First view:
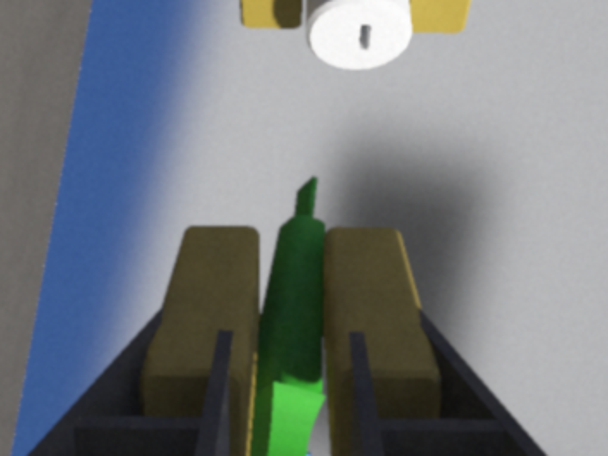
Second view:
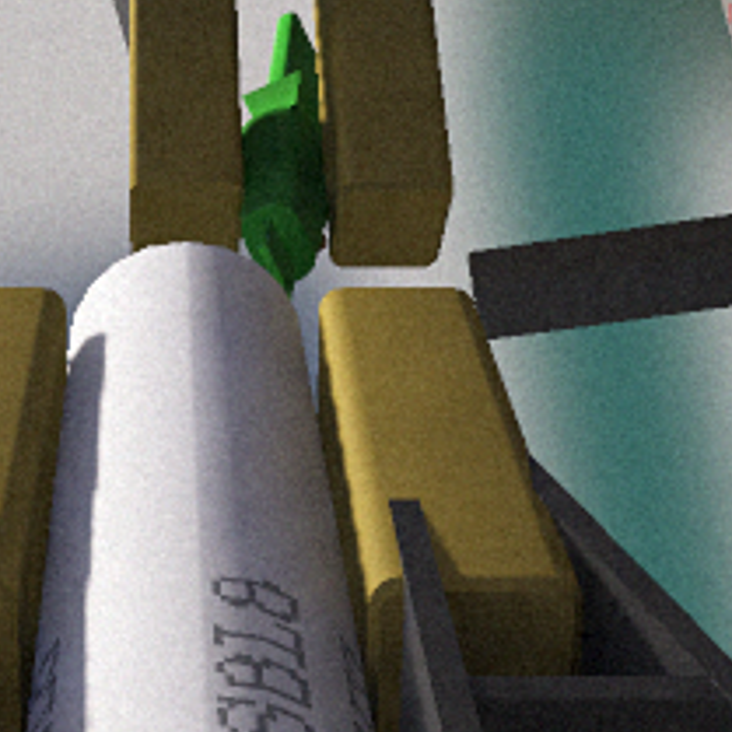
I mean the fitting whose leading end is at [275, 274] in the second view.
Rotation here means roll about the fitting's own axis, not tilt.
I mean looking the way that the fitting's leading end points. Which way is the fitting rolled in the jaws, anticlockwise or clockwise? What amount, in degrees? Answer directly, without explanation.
clockwise, 26°
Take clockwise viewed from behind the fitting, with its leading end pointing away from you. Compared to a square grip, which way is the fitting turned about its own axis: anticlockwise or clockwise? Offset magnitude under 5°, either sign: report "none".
clockwise
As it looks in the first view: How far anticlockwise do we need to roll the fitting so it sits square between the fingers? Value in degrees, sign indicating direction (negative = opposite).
+26
